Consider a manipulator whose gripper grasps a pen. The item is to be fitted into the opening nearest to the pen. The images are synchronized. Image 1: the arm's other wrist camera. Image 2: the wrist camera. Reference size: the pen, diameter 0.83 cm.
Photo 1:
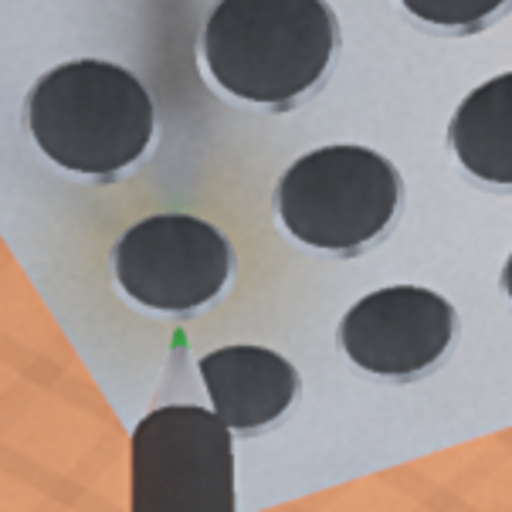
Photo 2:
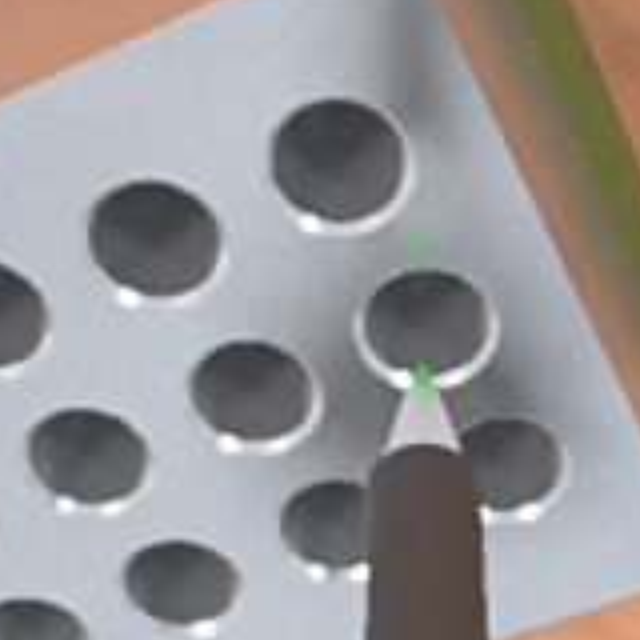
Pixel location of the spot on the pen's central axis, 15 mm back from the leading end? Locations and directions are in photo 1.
(181, 451)
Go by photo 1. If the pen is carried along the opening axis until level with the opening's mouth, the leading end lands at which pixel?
(178, 280)
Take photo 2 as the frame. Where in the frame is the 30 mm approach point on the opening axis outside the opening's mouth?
(432, 587)
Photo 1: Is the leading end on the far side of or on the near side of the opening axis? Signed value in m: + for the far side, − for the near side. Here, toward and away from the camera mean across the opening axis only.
0.001
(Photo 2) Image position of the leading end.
(421, 369)
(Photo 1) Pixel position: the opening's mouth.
(172, 268)
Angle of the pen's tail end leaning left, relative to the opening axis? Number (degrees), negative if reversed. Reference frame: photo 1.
0
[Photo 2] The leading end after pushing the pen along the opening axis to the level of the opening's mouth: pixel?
(420, 316)
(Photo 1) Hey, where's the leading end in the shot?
(179, 330)
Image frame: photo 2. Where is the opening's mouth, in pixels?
(426, 329)
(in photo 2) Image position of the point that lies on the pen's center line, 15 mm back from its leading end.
(424, 497)
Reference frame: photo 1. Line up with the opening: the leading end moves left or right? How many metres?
0.000 m
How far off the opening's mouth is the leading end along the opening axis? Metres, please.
0.007 m
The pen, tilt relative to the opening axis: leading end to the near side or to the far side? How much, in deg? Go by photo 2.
0°
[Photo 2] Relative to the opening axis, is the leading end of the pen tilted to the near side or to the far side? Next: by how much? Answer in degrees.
0°
